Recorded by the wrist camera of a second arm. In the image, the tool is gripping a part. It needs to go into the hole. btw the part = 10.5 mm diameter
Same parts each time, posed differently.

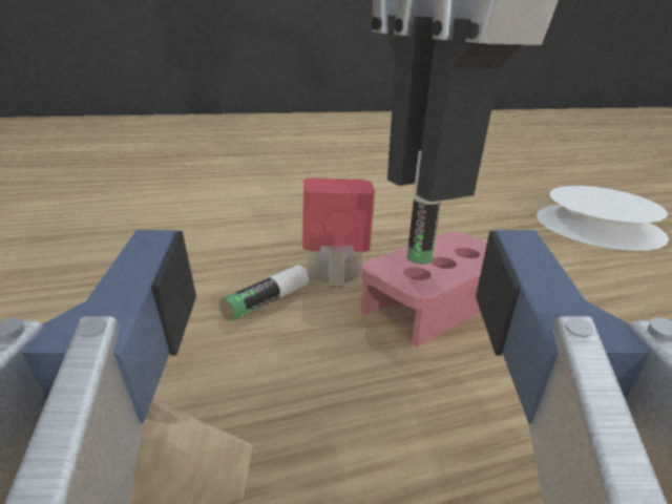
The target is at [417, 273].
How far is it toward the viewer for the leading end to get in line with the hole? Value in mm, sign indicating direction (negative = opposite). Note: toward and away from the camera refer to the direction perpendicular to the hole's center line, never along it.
0
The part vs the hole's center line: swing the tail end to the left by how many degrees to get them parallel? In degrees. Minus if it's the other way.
0.0
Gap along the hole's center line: 6 mm

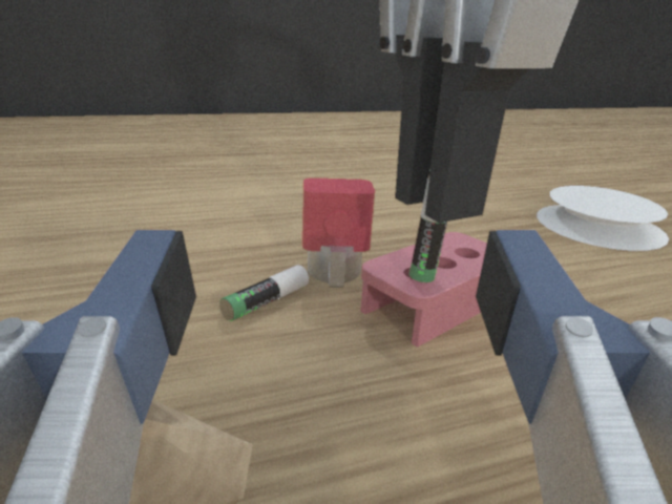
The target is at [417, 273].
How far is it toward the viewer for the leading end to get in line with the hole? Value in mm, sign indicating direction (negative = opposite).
-4
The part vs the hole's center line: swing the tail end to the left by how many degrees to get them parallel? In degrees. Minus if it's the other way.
3.8
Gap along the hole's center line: 0 mm

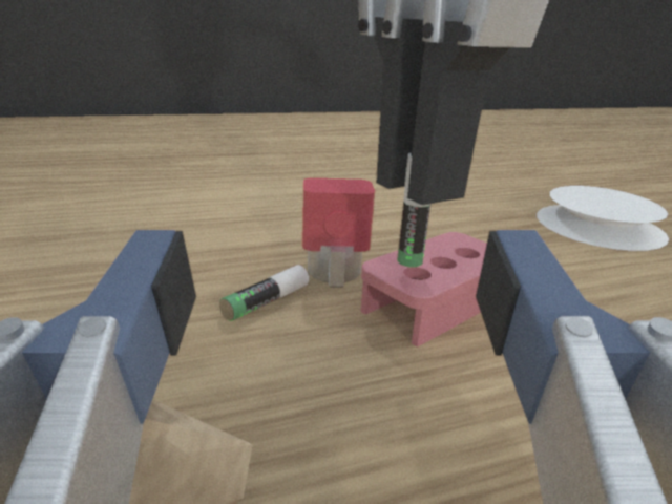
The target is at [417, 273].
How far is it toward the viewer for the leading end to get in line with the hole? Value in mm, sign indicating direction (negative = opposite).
-2
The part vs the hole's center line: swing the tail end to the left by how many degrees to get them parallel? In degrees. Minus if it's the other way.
0.0
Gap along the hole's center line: 6 mm

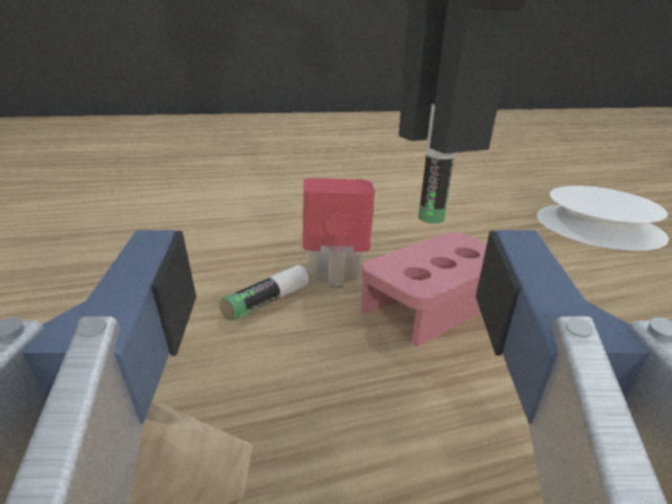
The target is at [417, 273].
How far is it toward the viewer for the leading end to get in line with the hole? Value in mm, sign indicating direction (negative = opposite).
2
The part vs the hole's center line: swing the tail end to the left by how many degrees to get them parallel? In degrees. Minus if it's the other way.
0.0
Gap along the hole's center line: 23 mm

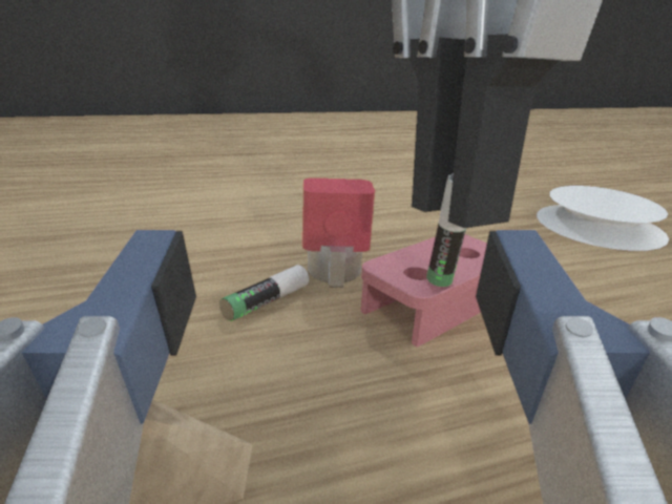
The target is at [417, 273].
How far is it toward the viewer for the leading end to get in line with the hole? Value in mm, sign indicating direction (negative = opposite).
-5
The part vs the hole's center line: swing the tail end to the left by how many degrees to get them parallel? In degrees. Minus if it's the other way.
3.6
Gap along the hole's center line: 2 mm

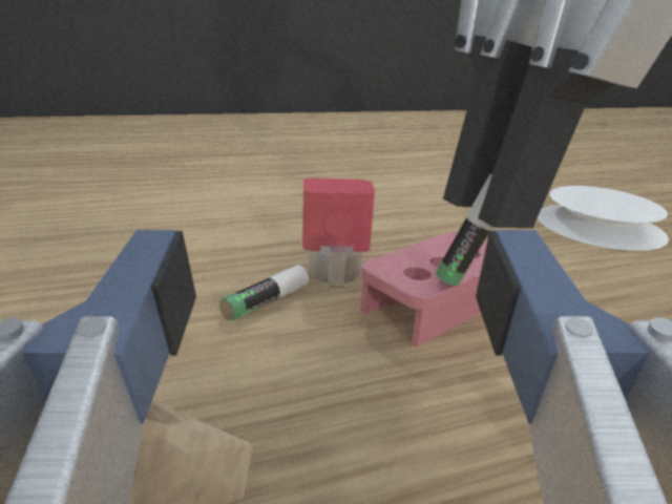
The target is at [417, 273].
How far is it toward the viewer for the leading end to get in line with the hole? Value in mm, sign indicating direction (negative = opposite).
-5
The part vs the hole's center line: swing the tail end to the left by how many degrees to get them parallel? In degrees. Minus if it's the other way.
19.4
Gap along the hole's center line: 2 mm

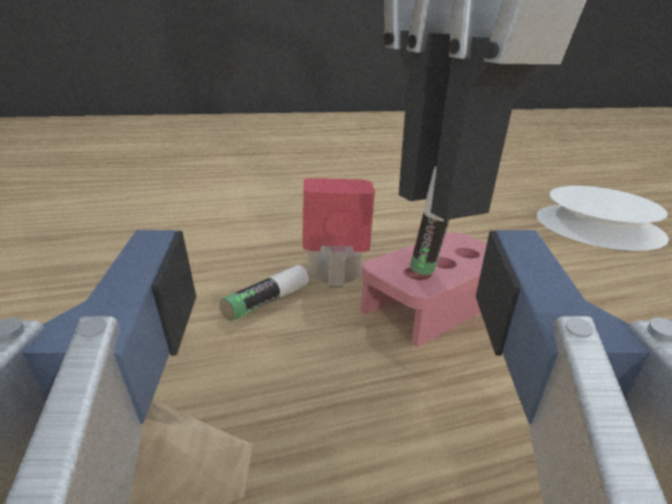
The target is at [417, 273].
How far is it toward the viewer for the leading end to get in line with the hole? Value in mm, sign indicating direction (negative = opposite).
1
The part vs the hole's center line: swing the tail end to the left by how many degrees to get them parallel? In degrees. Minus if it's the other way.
6.4
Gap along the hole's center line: 2 mm

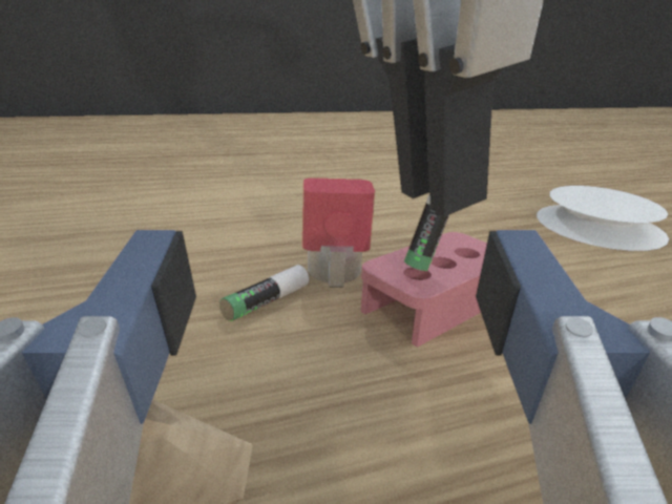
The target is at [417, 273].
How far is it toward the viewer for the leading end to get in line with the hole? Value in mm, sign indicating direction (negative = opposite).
-1
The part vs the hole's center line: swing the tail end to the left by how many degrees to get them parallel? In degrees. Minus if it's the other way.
13.2
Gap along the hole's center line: 4 mm
